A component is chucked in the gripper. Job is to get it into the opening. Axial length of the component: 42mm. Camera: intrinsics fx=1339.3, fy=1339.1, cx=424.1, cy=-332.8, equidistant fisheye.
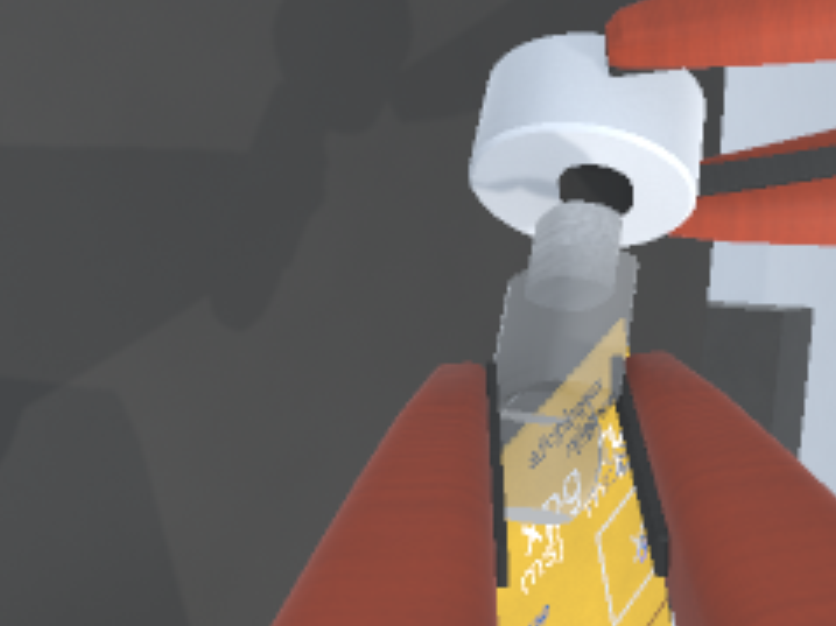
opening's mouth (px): (595, 192)
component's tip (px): (579, 220)
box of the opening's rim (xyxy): [558, 164, 632, 219]
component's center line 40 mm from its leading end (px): (533, 502)
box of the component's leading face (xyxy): [539, 201, 620, 237]
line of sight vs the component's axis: 67°
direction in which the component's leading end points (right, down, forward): [0.19, -0.68, 0.70]
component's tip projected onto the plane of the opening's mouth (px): (584, 191)
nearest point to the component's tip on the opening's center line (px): (591, 221)

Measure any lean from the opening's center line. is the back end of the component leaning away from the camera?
yes

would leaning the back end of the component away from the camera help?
no

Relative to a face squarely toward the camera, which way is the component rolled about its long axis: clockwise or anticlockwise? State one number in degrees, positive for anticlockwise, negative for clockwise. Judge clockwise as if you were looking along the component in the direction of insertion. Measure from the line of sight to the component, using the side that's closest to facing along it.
-23

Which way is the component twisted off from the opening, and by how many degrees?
Clockwise, 30°

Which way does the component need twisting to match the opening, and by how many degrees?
Counterclockwise, 30°

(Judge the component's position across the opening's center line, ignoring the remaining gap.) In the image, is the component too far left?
Yes

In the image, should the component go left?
No

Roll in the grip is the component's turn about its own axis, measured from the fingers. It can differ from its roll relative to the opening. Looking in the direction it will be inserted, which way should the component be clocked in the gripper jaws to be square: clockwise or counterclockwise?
Counterclockwise

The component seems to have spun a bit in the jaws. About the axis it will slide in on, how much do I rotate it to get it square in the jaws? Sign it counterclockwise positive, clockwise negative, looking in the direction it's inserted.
23°
